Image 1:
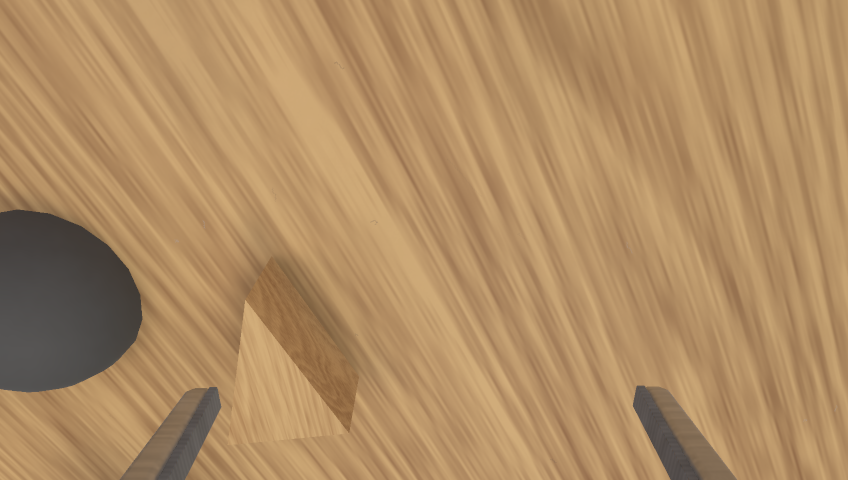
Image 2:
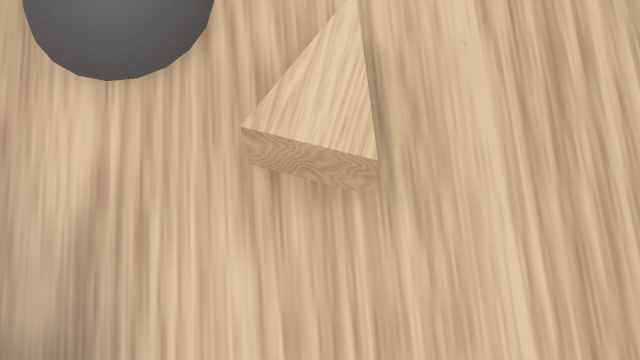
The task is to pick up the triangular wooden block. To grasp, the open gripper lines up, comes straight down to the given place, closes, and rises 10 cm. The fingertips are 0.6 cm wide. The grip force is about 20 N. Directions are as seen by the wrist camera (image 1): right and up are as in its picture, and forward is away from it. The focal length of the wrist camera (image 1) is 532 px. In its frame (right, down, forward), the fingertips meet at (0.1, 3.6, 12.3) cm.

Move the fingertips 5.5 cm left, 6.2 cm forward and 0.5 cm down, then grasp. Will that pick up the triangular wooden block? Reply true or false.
true
